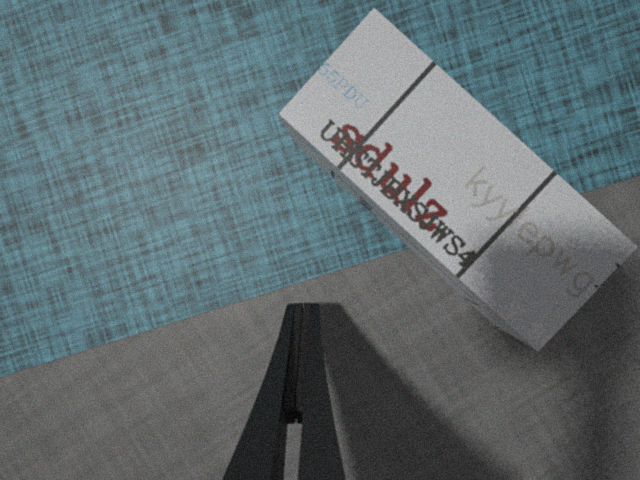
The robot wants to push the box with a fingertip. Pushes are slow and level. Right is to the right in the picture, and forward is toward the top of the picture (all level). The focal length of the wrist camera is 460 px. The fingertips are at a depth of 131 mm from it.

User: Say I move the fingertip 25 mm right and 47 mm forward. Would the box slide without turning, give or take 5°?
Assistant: No.

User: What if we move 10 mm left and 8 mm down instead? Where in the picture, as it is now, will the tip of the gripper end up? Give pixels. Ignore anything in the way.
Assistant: (271, 304)

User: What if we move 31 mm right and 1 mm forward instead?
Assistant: (414, 305)

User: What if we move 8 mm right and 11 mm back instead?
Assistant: (331, 346)

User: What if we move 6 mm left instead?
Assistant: (281, 309)

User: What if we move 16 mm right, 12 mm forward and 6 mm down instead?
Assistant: (358, 265)
